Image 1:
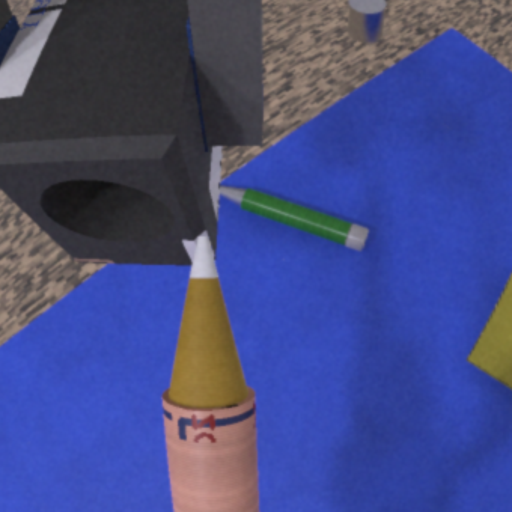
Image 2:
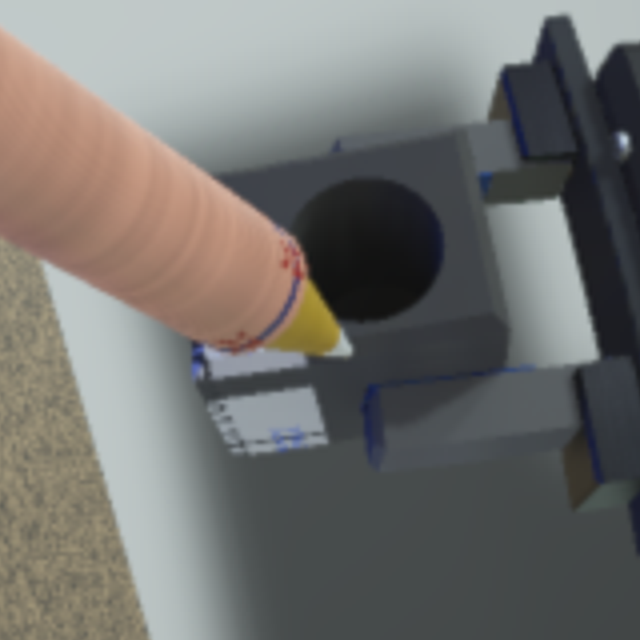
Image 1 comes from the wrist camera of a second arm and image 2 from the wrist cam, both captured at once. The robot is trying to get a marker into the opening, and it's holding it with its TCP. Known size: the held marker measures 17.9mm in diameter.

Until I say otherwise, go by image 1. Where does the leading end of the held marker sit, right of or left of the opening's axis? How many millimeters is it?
right, 18 mm

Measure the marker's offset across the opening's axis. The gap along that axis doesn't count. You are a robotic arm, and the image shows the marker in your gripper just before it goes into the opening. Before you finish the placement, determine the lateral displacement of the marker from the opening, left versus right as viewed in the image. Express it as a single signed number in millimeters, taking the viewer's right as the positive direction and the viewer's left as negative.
+18 mm
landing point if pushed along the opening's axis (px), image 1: [203, 227]

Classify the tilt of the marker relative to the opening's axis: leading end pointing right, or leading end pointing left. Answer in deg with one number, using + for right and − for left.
-7

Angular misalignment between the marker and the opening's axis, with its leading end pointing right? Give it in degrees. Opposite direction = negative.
-7
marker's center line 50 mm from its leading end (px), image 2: [159, 235]

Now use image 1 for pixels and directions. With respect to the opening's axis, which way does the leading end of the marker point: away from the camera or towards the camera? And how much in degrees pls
towards, 20°

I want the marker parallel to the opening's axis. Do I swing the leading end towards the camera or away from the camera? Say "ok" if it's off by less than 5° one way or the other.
away
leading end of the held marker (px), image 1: [203, 236]
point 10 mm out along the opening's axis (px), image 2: [360, 218]
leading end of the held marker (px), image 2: [346, 351]
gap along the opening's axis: 2 mm
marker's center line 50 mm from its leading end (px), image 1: [214, 480]
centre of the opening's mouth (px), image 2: [364, 248]
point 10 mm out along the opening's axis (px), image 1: [98, 266]
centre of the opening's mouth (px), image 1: [106, 215]
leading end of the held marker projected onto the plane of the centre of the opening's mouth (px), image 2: [347, 355]
